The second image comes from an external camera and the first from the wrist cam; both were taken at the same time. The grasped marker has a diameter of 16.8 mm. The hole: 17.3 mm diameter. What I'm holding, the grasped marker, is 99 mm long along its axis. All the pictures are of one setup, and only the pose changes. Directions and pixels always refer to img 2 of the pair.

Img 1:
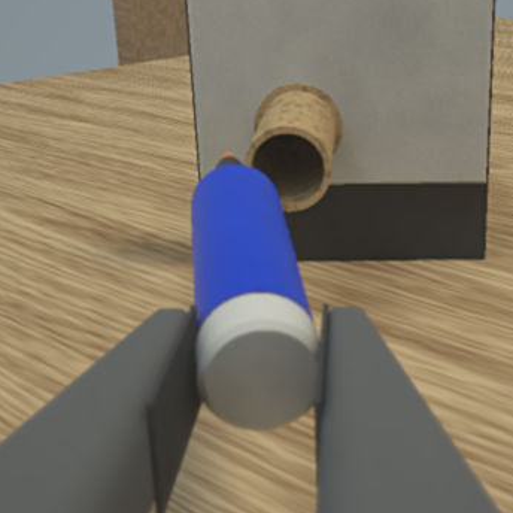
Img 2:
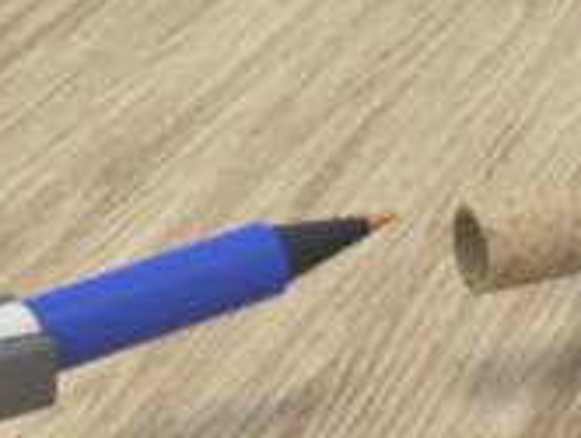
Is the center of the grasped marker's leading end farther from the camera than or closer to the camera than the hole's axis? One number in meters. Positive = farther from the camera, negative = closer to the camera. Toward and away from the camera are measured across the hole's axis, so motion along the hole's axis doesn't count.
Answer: 0.0087
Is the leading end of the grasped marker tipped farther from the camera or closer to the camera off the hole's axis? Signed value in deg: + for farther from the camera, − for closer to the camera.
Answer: 7
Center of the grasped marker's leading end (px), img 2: x=396, y=215
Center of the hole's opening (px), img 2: x=470, y=249
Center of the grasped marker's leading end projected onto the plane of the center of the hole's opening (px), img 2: x=446, y=205

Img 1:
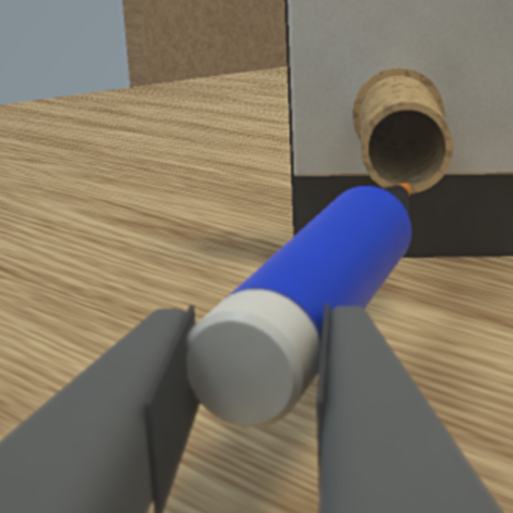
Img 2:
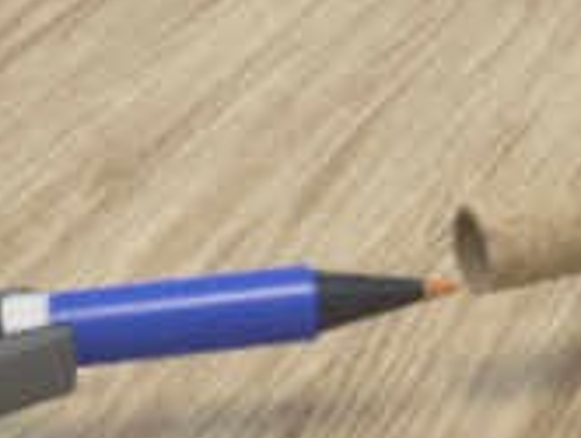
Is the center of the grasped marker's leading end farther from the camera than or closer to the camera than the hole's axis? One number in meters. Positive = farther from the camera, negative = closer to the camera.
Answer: 0.0035
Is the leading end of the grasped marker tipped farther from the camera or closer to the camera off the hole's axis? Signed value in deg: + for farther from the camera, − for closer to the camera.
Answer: -15
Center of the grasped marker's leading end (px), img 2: x=460, y=285
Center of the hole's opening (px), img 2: x=470, y=249
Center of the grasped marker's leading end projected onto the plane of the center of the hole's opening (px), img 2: x=471, y=283

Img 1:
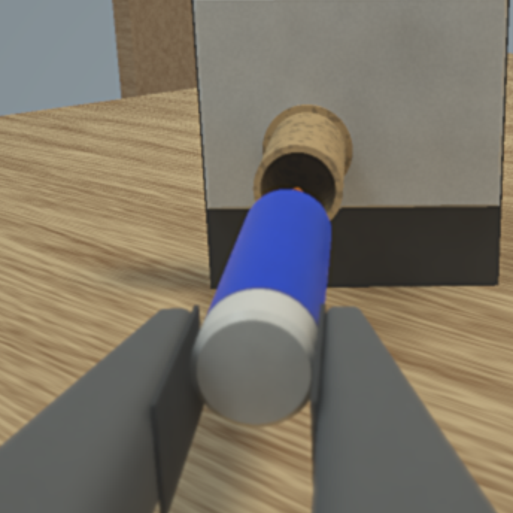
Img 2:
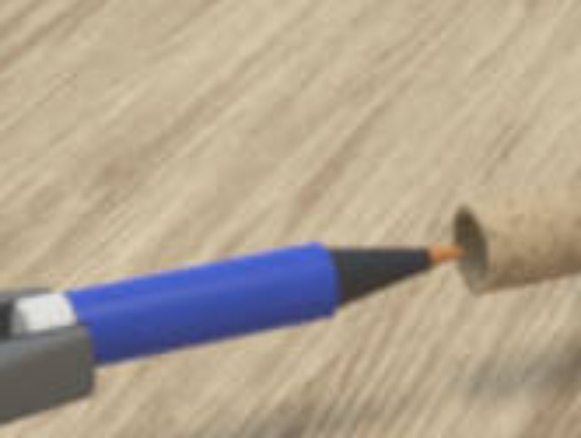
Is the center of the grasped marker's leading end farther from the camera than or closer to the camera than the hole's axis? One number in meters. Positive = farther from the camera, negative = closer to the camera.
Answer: 0.0000
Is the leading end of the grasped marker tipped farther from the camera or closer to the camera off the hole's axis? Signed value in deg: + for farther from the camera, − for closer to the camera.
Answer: 0
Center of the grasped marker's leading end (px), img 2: x=461, y=251
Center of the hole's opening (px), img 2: x=470, y=249
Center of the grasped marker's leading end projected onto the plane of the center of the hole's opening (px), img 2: x=470, y=249

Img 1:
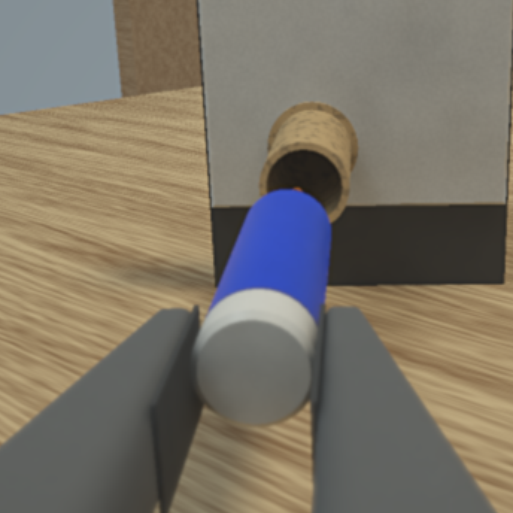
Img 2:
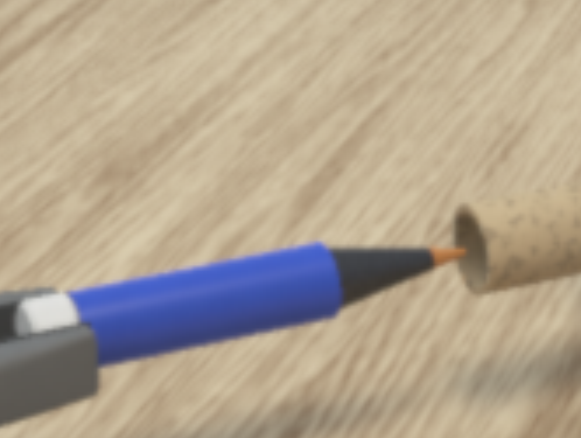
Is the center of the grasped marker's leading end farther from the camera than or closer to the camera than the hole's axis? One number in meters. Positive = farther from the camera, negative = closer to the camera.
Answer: 0.0017
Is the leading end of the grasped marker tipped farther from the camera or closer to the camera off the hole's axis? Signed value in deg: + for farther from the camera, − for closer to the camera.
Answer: 0
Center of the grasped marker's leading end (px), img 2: x=464, y=252
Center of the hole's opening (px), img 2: x=470, y=249
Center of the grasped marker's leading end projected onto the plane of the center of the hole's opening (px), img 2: x=468, y=251
